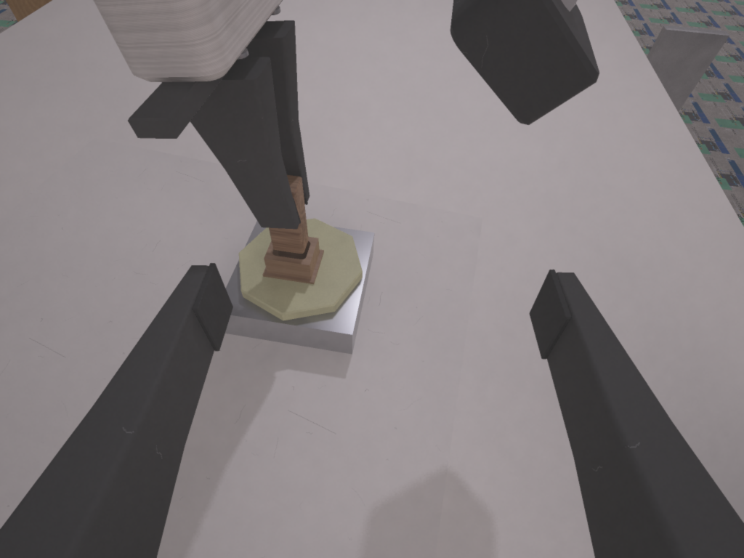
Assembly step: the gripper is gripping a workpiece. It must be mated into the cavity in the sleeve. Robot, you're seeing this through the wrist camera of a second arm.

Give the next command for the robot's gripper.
It's lined up and straight, so guide it straight in.
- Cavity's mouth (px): (291,248)
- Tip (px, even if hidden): (291,244)
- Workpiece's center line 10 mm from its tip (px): (288,230)
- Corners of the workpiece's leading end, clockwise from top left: (279,234), (308,238), (302,253), (273,249)
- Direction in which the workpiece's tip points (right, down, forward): [-0.04, 0.61, 0.79]
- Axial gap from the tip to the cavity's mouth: 3 mm
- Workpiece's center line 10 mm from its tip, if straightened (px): (288,230)
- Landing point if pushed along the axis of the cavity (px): (291,248)
